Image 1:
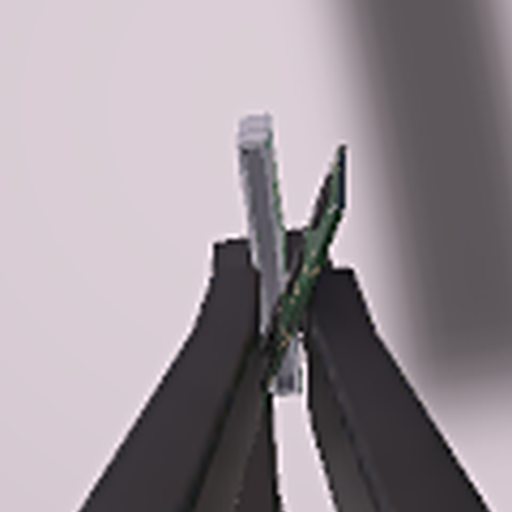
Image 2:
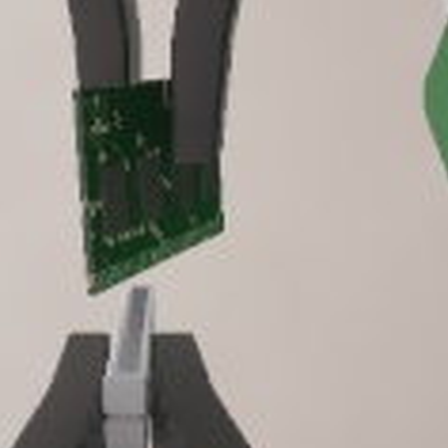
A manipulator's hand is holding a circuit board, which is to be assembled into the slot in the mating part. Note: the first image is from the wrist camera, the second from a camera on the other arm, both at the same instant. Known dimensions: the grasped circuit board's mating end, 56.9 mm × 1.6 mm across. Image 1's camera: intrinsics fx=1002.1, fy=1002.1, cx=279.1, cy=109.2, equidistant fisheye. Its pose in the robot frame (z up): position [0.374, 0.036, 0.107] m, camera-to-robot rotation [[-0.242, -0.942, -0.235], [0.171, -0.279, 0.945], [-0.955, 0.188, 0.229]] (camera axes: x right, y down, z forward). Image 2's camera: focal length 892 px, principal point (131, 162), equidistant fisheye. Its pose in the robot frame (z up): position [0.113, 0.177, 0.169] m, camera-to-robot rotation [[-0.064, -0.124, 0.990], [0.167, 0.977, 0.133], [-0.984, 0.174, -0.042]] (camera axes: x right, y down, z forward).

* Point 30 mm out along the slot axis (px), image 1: (268, 337)
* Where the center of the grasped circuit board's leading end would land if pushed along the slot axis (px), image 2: (163, 314)
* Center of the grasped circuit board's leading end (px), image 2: (164, 260)

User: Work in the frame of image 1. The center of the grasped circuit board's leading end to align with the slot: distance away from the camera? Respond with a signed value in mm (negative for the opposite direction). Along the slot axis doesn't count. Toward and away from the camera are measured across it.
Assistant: 7.1

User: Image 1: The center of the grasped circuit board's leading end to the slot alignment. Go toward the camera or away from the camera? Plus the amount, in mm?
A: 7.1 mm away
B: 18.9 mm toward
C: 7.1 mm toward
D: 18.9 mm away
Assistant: A
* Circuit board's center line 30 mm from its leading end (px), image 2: (155, 116)

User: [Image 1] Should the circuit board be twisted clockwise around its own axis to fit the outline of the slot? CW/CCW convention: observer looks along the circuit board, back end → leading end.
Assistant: No

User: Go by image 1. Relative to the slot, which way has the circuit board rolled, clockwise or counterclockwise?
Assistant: Clockwise
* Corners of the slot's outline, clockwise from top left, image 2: (132, 285), (149, 286), (137, 374), (114, 373)

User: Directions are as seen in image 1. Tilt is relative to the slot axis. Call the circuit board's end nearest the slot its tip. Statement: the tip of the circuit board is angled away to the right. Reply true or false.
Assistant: true

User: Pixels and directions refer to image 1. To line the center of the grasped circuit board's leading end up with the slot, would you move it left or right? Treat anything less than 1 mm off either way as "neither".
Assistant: Left

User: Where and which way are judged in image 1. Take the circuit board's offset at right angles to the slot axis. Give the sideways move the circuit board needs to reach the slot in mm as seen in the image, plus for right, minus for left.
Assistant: -5.0 mm
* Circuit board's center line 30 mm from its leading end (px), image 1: (283, 333)
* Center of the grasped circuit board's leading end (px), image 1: (294, 267)
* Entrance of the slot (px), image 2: (134, 323)

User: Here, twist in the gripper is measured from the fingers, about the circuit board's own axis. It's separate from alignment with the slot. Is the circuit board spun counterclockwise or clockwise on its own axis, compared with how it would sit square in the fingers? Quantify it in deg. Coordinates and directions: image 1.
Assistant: Clockwise, 20 degrees
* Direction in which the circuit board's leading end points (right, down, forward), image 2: [0.07, 0.99, 0.12]
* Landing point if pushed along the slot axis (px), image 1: (293, 246)
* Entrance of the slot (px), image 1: (270, 275)
